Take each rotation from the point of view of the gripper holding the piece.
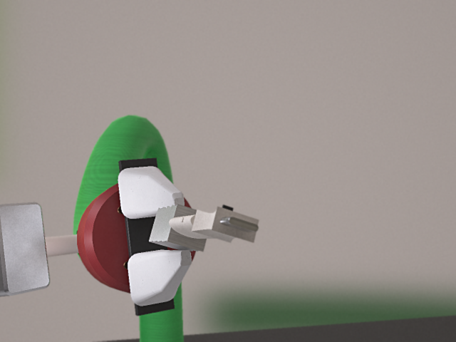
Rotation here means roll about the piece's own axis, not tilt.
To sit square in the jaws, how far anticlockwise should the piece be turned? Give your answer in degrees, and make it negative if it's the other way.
-22.7
